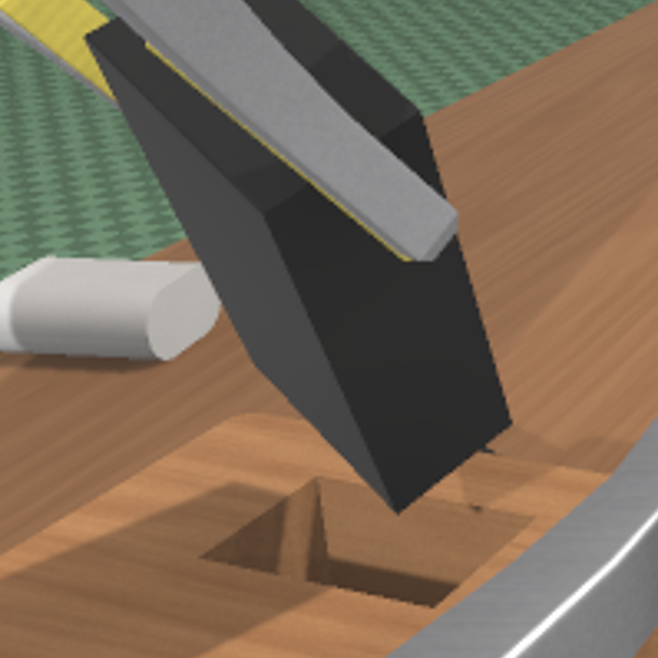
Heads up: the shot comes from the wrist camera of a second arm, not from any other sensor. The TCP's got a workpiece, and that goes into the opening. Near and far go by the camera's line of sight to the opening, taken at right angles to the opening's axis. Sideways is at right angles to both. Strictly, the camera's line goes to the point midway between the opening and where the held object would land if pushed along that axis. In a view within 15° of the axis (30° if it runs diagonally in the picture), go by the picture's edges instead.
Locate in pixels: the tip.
(382, 394)

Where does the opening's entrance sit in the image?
(371, 537)

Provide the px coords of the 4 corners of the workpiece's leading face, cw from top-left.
(253, 364), (368, 283), (513, 425), (397, 516)

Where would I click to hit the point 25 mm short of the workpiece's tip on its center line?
(342, 297)

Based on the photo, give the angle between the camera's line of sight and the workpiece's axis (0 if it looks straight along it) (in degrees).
32

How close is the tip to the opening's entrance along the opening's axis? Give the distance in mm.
18.7 mm

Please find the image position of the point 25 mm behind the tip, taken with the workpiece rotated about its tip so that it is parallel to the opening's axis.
(361, 224)

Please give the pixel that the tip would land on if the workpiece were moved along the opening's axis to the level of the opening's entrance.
(397, 514)

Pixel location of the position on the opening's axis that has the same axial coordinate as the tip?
(355, 414)

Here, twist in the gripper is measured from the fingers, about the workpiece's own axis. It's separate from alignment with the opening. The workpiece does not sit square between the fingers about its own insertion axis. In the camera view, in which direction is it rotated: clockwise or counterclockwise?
Clockwise

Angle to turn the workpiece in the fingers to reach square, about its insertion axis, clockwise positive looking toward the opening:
-4°

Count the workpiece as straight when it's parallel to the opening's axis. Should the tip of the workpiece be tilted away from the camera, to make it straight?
No

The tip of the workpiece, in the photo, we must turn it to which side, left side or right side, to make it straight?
left

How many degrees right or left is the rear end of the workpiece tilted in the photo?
8° left.

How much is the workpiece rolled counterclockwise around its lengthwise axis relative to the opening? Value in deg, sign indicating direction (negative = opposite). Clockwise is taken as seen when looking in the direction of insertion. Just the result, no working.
-22

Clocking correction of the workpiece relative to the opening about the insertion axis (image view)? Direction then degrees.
CCW 22 deg

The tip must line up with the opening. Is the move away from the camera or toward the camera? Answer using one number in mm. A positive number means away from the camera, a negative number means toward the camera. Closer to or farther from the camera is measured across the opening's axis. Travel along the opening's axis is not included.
-5.0

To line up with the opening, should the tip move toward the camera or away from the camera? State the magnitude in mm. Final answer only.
5.0 mm toward

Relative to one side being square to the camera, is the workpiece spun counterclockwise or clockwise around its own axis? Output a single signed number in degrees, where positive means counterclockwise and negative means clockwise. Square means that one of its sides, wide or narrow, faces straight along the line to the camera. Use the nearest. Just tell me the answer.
18
